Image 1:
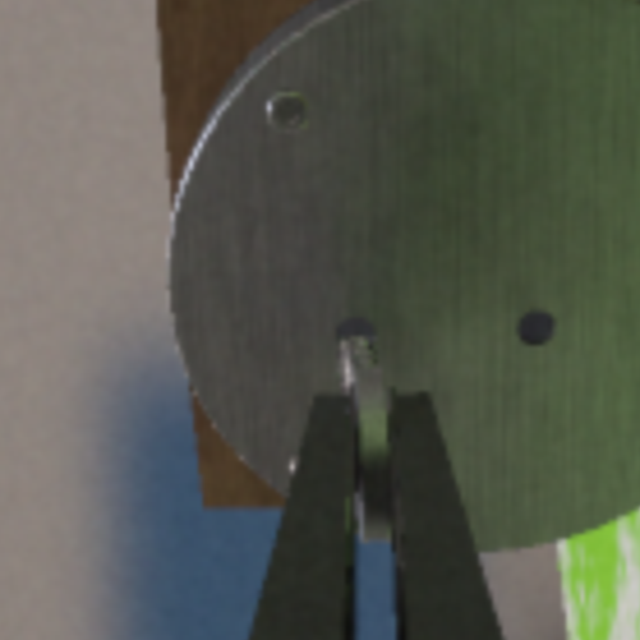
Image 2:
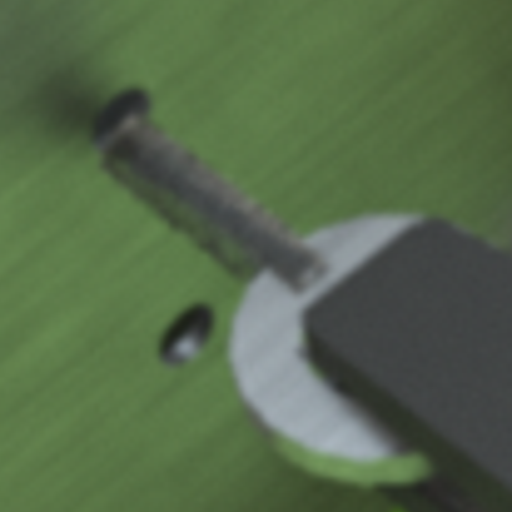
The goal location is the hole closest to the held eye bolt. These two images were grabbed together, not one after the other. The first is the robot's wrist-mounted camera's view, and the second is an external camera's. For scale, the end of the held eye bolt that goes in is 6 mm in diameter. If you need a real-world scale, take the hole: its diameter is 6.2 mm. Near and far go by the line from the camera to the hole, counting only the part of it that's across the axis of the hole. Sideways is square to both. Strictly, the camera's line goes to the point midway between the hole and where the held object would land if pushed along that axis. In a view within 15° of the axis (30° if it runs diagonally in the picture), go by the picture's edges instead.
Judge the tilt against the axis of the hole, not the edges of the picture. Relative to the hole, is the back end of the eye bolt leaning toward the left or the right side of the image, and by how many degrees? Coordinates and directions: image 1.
Toward the right side, 3 degrees

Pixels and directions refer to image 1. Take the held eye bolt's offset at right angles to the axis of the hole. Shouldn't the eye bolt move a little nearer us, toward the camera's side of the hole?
Yes

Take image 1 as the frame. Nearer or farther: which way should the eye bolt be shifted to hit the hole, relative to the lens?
Nearer

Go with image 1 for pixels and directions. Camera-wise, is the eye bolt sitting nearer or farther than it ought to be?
farther
